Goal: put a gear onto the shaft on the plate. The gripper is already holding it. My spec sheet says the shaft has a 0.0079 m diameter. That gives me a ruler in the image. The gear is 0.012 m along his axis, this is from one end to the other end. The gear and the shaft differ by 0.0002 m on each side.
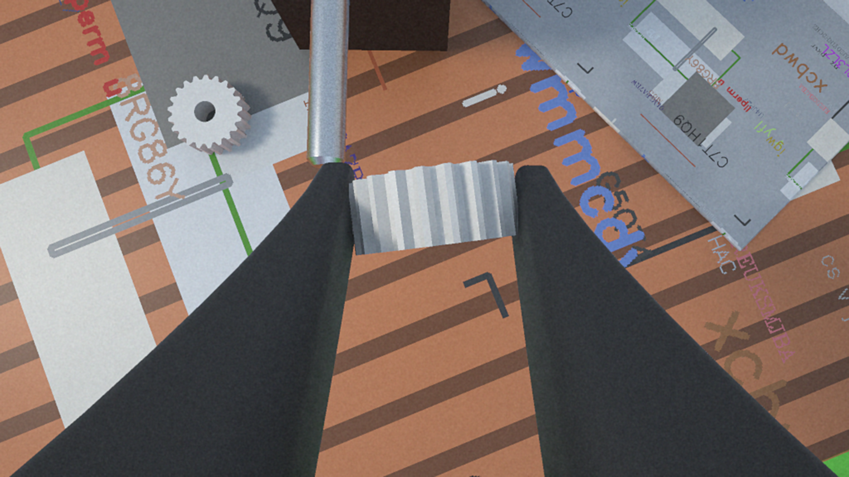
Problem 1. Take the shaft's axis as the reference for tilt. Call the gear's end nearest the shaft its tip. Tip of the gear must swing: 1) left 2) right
2

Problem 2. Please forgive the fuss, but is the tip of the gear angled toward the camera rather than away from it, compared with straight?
Yes

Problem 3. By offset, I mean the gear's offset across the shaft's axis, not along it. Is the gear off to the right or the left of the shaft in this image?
The right

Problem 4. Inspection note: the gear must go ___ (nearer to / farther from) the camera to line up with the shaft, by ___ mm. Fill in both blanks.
Farther from, 22.0 mm

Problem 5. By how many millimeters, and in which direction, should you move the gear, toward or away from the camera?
22.0 mm away from the camera
